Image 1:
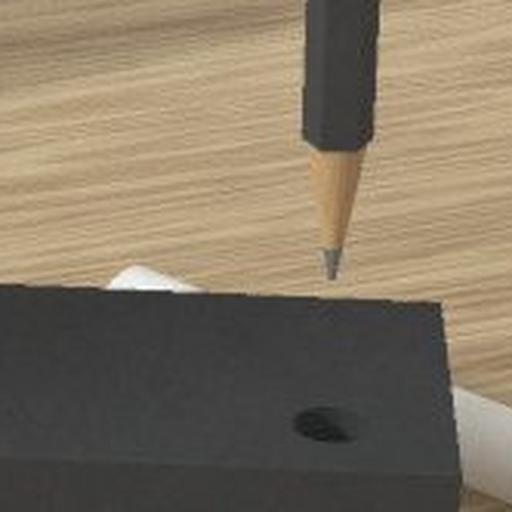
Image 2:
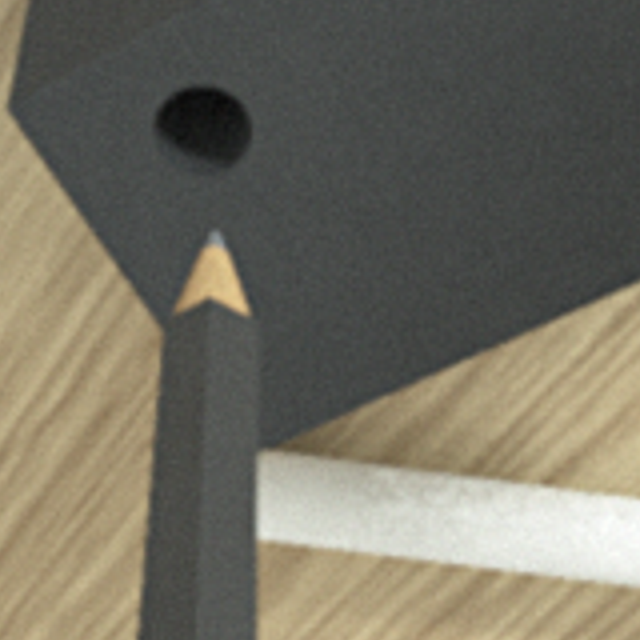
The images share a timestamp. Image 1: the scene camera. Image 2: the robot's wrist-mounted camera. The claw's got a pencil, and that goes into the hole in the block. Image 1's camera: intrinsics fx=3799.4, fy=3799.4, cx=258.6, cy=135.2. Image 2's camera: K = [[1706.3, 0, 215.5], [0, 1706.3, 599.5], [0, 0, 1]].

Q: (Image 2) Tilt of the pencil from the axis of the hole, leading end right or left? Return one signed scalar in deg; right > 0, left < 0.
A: 1

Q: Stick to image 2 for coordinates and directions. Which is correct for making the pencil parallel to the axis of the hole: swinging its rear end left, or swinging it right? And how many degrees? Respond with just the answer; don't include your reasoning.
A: 1° right

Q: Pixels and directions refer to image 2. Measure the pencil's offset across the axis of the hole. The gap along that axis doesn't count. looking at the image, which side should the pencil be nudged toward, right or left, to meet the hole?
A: left

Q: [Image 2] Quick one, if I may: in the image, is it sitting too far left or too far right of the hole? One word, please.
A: right

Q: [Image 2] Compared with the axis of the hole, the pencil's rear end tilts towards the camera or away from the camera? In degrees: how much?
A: 4° towards
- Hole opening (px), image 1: (331, 424)
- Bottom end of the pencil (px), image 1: (331, 279)
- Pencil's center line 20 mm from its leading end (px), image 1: (336, 150)
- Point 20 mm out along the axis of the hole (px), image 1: (339, 296)
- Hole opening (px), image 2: (202, 131)
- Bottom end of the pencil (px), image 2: (215, 235)
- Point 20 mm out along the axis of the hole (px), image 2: (200, 223)
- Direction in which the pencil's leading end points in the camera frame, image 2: [0.02, -0.62, 0.78]
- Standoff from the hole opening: 22 mm
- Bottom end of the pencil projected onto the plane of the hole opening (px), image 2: (215, 132)
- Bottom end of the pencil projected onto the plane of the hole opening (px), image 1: (322, 421)

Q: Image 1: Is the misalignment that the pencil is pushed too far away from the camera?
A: Yes

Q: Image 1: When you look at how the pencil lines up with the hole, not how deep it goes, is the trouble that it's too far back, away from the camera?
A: Yes

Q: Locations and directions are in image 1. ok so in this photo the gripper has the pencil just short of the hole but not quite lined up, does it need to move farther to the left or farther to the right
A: farther to the right
